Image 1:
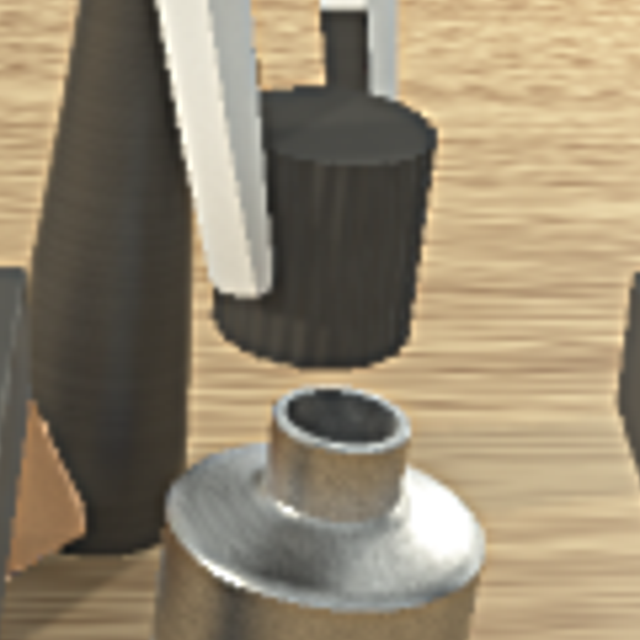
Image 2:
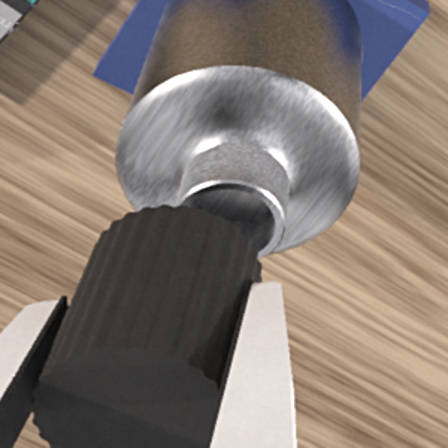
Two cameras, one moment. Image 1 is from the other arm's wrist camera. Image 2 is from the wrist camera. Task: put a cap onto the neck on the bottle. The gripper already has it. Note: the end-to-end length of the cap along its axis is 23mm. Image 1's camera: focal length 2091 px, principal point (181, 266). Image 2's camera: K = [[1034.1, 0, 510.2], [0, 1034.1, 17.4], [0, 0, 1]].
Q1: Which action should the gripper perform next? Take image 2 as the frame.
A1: Swing the cap's back end 2.9 degrees right, pivoting on its leading end. Move the cap 5 mm right and 2 mm away from the camera. Then push it straight on.

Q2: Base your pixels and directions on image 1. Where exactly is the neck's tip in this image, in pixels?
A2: (342, 416)

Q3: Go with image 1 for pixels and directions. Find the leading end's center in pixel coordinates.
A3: (310, 322)

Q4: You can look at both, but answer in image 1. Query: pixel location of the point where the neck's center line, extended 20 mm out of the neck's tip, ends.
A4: (368, 254)

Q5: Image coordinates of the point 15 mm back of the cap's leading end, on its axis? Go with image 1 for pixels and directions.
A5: (325, 197)

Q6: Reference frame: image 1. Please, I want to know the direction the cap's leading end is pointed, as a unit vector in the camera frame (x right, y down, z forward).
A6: [-0.08, 0.89, 0.44]

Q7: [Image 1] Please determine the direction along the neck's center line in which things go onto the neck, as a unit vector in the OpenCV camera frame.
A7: [-0.11, 0.91, 0.40]

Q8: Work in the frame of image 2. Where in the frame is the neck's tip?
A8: (229, 225)

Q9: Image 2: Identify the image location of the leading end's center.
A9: (178, 269)

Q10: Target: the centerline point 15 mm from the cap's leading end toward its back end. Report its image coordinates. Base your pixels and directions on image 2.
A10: (150, 358)

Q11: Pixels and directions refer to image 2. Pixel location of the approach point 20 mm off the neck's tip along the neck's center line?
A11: (210, 329)

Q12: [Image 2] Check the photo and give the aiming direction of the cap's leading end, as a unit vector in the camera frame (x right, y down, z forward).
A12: [-0.06, -0.49, 0.87]

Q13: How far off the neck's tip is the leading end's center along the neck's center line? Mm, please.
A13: 12 mm

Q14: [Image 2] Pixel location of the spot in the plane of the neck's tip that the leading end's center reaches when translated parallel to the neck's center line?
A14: (192, 209)

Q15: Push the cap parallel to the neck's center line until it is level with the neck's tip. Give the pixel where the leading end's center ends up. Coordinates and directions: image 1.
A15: (295, 420)

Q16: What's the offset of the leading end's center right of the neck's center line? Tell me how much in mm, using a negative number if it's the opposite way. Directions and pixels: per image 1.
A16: -5

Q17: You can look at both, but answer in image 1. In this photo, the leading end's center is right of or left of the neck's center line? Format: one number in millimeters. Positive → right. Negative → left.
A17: -5

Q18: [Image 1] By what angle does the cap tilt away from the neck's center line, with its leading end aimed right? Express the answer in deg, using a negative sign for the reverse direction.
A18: 1.4
